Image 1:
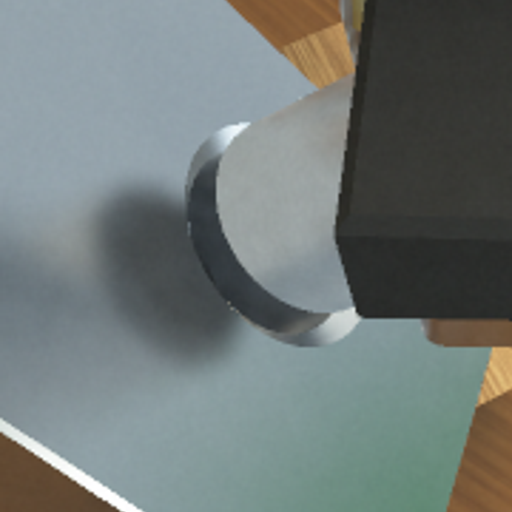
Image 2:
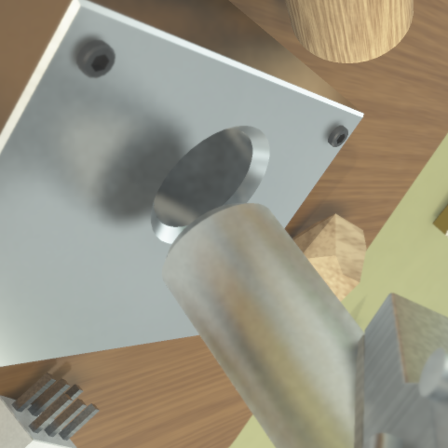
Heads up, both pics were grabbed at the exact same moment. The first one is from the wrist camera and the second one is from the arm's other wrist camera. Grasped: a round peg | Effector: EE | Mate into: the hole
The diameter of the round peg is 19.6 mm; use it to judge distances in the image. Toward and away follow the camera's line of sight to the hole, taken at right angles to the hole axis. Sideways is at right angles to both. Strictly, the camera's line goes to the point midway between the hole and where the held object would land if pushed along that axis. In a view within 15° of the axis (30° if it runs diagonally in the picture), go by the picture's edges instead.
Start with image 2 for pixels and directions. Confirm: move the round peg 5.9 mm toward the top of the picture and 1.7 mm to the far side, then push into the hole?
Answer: No. Tilt the round peg's back end 8° toward the top of the picture, pivoting on its tip. Then make that move, and slide it straight in.
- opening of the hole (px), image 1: [283, 235]
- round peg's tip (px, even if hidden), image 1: [295, 220]
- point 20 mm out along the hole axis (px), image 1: [431, 169]
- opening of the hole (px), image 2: [213, 187]
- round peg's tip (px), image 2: [212, 238]
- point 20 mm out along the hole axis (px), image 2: [296, 267]
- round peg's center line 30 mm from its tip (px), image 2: [322, 391]
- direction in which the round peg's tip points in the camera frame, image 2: [-0.59, -0.74, 0.33]
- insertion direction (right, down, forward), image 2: [-0.70, -0.65, 0.30]
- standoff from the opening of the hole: 7.5 mm
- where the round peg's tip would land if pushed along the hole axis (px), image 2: [182, 208]
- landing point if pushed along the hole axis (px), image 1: [240, 244]
